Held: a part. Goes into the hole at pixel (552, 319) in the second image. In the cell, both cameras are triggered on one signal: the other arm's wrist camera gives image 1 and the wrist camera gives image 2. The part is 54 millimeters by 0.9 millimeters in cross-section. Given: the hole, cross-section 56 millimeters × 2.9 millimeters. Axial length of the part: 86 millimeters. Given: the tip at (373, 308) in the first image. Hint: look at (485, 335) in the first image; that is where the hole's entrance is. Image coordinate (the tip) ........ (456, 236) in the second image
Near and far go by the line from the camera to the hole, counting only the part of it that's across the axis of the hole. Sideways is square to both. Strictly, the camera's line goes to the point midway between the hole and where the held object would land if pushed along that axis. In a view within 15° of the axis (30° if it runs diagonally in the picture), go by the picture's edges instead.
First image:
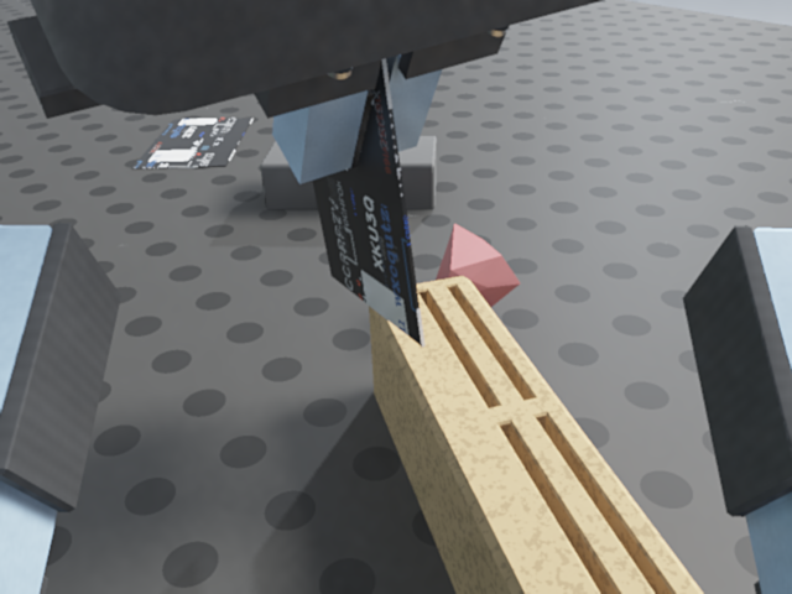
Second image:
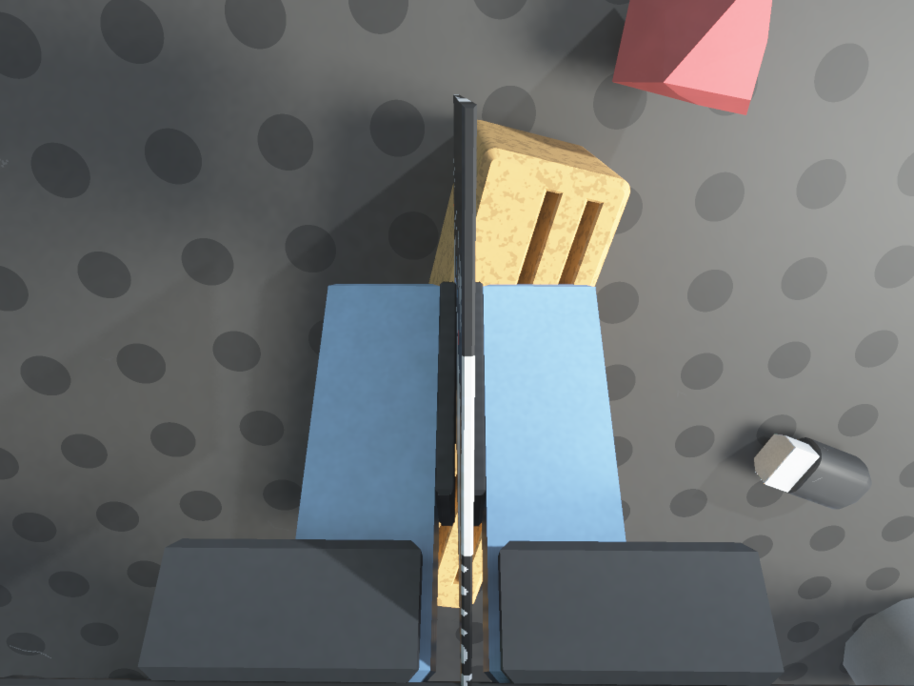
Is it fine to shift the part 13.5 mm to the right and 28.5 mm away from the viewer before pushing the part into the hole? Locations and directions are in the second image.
Not yet. Tilt the part's back end 7 degrees away from the viewer, pivoting on its tip. Roll it 14 degrees clockwise, as seen from its back end. Then make that move, and slide it straight in.
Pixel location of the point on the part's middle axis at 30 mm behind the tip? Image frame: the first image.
(356, 207)
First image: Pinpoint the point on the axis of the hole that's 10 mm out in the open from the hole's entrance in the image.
(486, 303)
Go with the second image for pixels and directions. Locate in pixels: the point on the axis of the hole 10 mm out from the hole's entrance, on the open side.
(562, 339)
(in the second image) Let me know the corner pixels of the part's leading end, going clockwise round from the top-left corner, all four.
(453, 102), (458, 102), (458, 351), (454, 351)
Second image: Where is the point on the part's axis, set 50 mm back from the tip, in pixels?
(460, 322)
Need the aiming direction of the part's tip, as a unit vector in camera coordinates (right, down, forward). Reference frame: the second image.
[-0.01, -0.38, 0.92]
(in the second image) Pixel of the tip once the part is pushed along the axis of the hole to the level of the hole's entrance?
(454, 229)
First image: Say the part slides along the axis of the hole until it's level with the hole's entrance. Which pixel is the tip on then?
(374, 322)
